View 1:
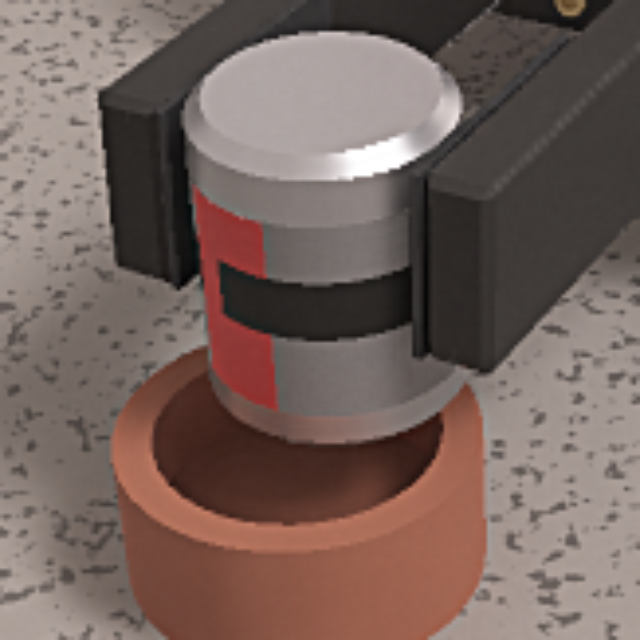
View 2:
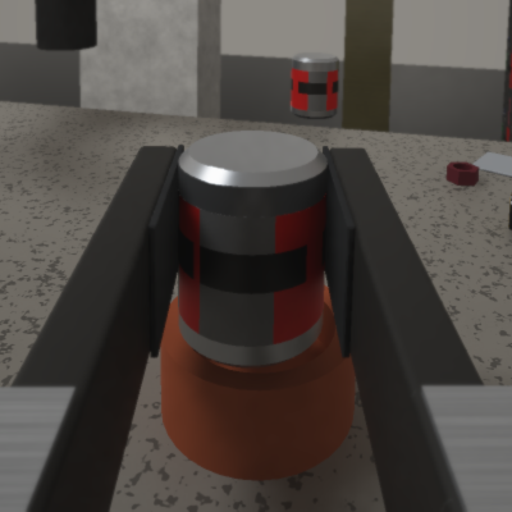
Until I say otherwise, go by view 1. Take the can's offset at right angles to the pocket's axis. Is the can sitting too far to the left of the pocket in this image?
No
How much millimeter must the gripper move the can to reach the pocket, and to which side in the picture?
5.6 mm to the left
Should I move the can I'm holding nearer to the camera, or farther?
I should move it nearer.
